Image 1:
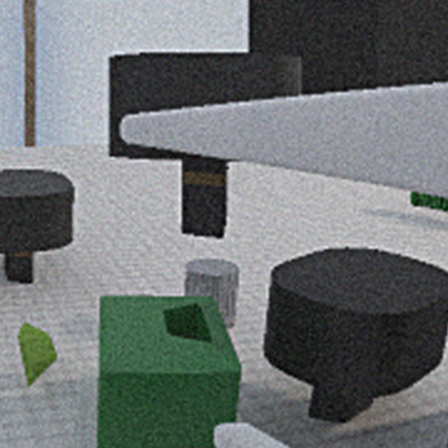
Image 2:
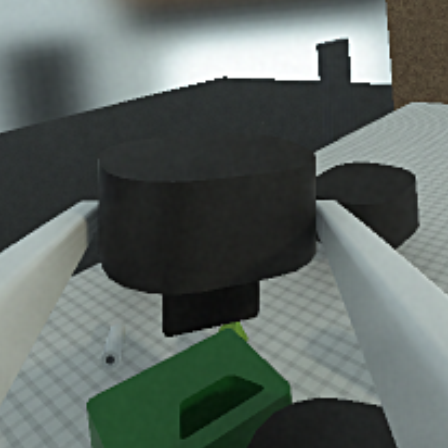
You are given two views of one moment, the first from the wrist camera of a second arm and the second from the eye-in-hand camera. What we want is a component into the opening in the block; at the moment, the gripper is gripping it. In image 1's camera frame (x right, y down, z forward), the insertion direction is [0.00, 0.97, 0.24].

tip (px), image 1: (204, 229)
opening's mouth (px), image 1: (185, 322)
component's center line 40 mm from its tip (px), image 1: (206, 81)
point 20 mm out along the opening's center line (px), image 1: (189, 255)
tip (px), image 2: (207, 316)
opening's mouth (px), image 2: (215, 400)
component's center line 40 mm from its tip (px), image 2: (206, 172)
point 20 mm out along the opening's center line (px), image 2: (208, 334)
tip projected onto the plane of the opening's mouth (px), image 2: (217, 410)
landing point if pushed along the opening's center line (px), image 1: (198, 324)
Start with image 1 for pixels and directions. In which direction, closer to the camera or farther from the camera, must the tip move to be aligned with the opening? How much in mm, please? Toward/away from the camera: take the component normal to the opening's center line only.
farther, 1 mm
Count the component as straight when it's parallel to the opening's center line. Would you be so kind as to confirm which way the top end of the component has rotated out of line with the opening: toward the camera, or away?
Away
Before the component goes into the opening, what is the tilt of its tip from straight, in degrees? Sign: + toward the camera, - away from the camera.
+6.5°
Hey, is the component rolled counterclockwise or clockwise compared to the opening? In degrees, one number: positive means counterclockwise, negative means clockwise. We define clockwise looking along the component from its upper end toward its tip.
-11.6
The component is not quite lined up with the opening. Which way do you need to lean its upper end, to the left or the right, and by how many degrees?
To the right, 1.6°
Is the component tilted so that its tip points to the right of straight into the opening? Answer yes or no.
yes
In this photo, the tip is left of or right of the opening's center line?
right
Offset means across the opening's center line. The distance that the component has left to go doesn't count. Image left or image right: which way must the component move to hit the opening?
Image left
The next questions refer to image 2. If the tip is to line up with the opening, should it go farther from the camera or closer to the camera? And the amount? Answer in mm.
farther, 4 mm
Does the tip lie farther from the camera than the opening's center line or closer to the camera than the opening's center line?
closer
